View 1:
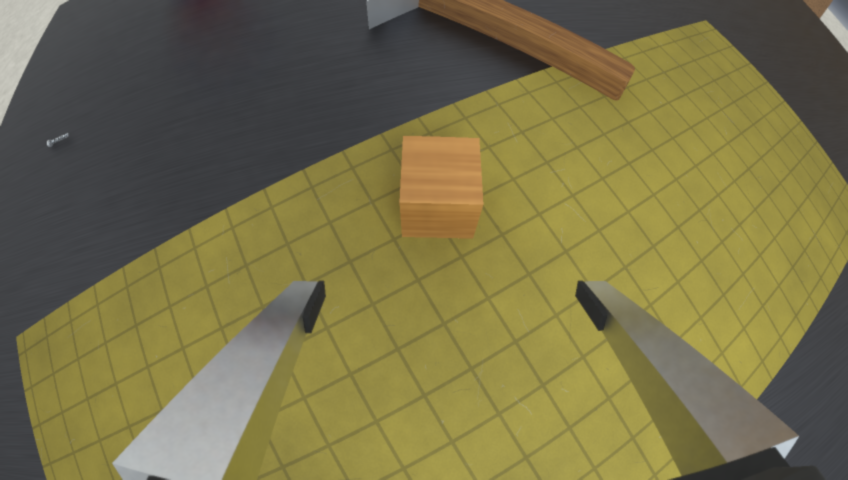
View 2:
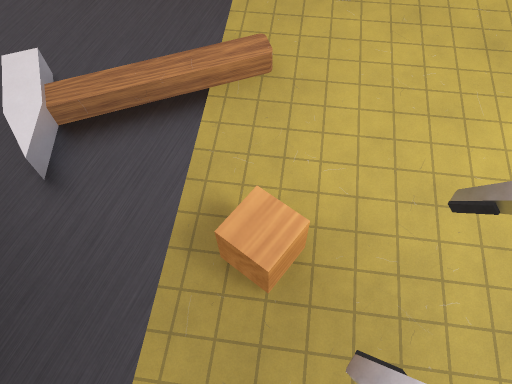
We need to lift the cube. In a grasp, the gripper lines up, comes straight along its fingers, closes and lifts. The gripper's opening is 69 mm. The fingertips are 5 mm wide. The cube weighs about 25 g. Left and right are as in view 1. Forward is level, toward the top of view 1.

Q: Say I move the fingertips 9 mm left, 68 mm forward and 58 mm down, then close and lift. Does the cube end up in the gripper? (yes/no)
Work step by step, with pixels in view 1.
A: Open fingertips: (345, 184) and (493, 185)
Their height above the table: 22 mm
Way in: clear.
The fingers overlap it by 21 mm from their tips.
Width at the pads: 34 mm
Once gripped, the pads press on it head-on.
Weight: about 25 g
Center of mass: (439, 188)
The pads can hold that.
Answer: yes
